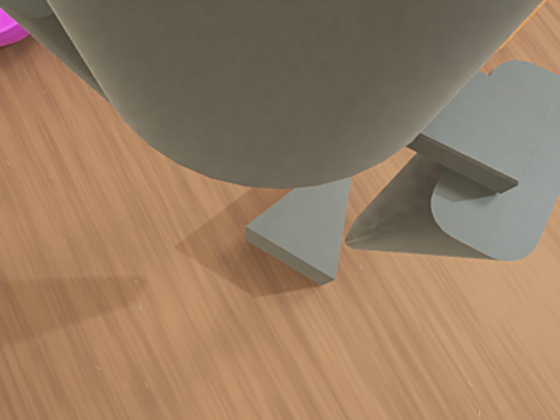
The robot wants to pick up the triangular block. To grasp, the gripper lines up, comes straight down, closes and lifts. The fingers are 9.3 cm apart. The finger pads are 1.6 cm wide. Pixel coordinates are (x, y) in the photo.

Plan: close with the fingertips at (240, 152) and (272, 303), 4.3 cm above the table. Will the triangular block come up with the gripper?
No.
